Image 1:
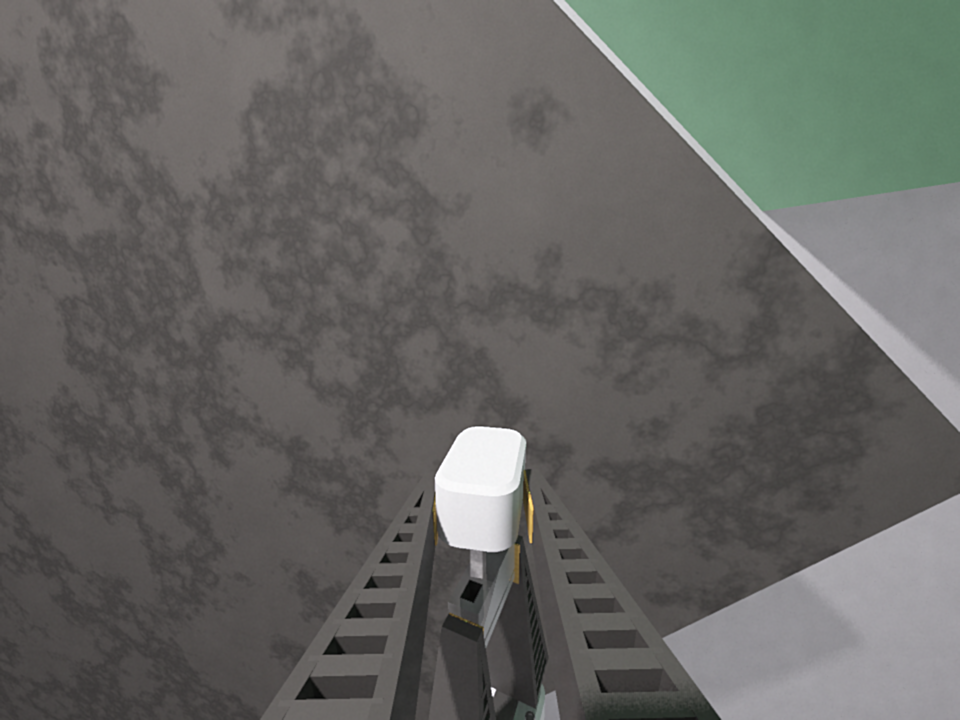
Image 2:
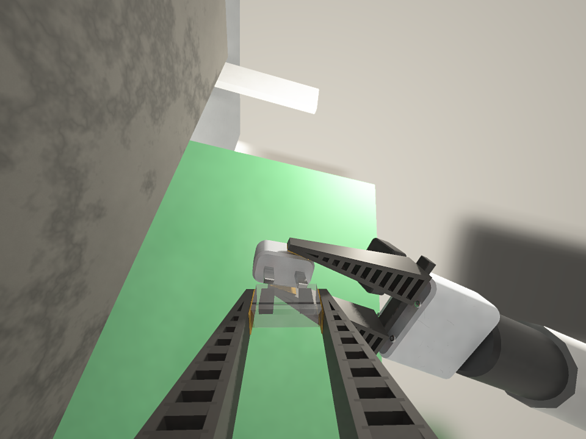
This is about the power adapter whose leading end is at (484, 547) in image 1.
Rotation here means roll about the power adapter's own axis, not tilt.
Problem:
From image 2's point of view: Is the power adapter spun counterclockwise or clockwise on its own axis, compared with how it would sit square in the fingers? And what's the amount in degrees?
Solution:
counterclockwise, 11°
